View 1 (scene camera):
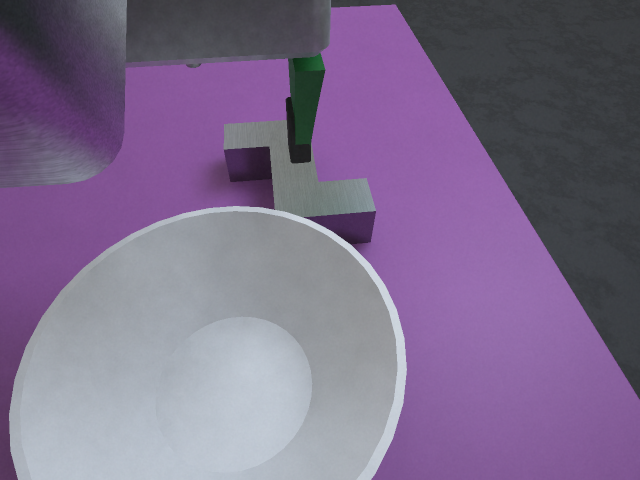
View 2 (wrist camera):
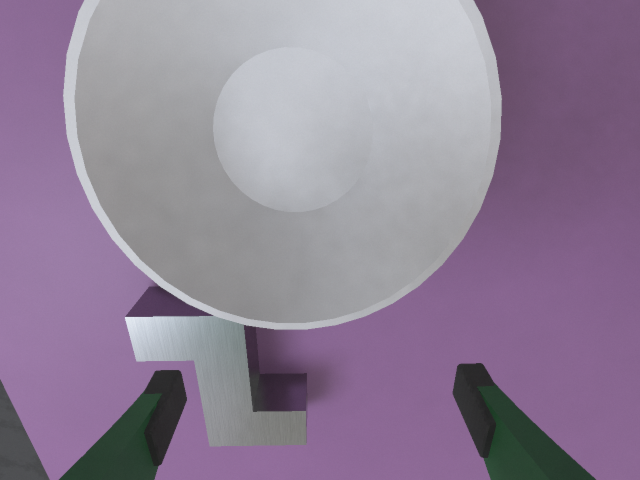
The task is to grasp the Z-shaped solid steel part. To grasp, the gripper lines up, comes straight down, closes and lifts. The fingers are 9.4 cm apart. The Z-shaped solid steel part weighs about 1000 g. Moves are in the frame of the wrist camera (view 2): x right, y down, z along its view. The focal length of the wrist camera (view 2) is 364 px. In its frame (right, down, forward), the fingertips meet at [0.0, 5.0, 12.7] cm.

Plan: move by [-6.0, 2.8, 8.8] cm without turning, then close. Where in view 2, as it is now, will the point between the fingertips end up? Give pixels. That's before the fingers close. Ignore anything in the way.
[218, 371]

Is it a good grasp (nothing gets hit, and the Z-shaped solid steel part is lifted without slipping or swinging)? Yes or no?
Yes

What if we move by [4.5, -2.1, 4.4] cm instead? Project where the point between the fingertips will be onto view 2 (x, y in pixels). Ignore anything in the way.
[416, 300]

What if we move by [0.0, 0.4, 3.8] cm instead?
[319, 357]
